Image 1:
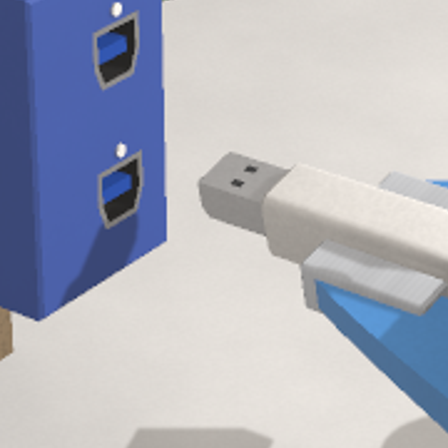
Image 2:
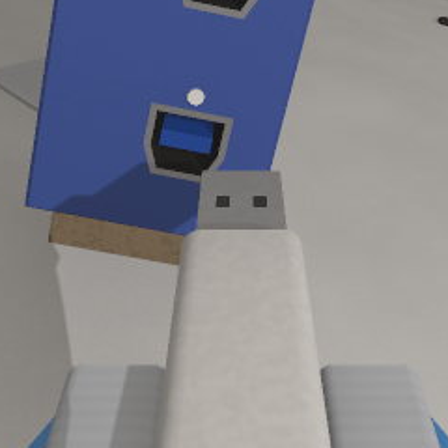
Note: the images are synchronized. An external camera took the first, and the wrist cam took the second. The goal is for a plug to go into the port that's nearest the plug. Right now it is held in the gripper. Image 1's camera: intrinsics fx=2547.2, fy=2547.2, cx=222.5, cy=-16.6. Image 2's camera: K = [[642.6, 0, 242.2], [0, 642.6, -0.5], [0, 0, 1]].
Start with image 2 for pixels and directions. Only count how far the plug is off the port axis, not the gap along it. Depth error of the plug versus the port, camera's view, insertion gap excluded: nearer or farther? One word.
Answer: nearer
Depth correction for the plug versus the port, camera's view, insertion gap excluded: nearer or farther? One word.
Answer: farther
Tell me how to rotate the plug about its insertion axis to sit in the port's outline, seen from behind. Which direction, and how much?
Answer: Clockwise, 12 degrees
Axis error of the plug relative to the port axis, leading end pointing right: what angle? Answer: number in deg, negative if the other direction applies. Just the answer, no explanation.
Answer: 0
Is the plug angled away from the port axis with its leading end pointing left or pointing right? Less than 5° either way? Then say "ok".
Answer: ok
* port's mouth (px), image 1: [120, 191]
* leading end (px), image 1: [215, 186]
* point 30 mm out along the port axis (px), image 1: [289, 248]
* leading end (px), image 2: [241, 200]
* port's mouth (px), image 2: [185, 144]
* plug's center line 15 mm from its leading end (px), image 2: [241, 305]
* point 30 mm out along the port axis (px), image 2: [154, 333]
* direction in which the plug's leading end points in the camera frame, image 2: [0.00, -0.28, 0.96]
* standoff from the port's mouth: 0.0123 m
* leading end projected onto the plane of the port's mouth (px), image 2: [240, 142]
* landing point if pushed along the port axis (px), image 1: [148, 164]
